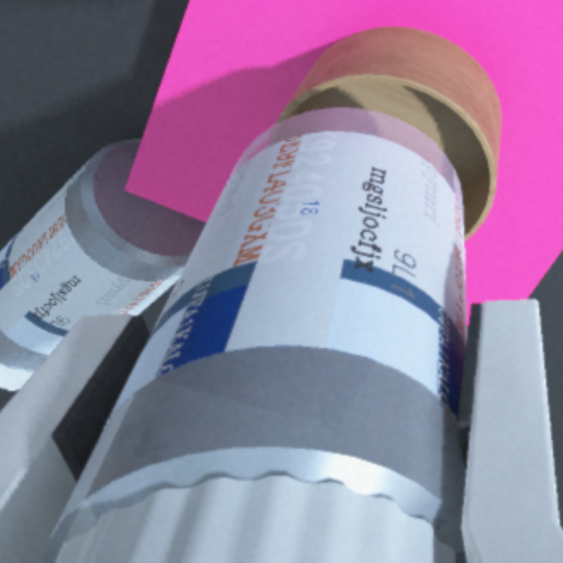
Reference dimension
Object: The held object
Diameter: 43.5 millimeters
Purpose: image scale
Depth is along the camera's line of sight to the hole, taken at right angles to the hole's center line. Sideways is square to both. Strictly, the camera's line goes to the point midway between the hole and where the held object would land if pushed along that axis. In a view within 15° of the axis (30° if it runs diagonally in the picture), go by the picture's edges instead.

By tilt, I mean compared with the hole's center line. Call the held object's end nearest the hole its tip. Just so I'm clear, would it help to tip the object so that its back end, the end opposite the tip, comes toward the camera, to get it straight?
No
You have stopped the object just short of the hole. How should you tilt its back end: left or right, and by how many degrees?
Left, 6°
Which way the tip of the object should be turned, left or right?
It should be turned to the right.
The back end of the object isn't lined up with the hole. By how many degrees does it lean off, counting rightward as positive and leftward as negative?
+6°
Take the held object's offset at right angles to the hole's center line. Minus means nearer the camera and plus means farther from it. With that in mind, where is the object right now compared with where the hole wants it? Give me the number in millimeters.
-2.6 mm
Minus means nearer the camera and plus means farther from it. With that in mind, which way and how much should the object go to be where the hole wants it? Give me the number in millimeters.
+2.6 mm
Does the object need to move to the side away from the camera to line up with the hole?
Yes
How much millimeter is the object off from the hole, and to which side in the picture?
4.4 mm to the left
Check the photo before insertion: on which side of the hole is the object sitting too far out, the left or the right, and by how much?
The left, 4.4 mm
